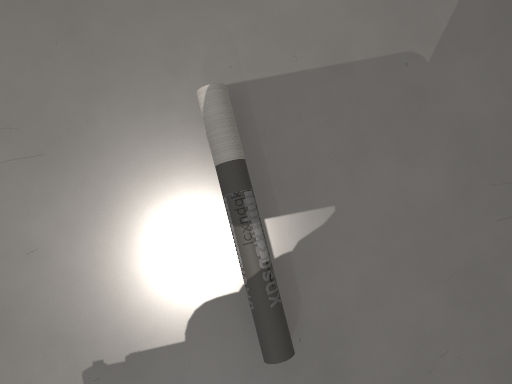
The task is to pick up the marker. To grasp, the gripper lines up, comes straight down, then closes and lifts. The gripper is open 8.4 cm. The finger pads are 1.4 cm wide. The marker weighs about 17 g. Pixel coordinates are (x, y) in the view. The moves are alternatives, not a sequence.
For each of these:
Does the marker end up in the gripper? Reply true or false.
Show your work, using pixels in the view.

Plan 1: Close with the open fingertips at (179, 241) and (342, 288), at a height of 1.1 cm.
Way in: clear.
The fingers overlap it by 0.5 cm from their tips.
They meet a corner or a slope.
That's too steep for friction to hold.
Answer: false

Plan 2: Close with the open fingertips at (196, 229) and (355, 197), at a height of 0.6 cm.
Way in: clear.
The fingers overlap it by 1.0 cm from their tips.
Width at the pads: 1.5 cm
Once gripped, the pads press on it head-on.
Weight: about 17 g
Center of mass: (244, 219), 0.1 cm horizontally from the middle of where it's gripped
The pads can hold that.
Answer: true

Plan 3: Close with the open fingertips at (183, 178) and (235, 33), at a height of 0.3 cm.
Way in: clear.
The fingers overlap it by 1.3 cm from their tips.
They meet a corner or a slope.
That's too steep for friction to hold.
Answer: false
